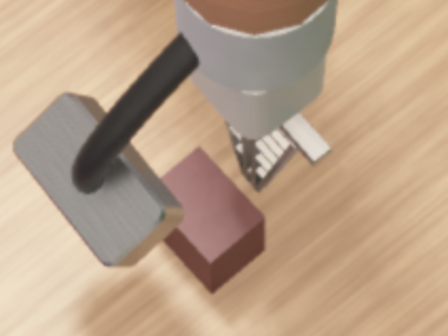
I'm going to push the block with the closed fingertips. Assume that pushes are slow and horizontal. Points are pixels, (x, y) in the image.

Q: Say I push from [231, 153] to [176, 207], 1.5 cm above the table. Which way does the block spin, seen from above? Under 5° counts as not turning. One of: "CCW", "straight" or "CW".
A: CCW
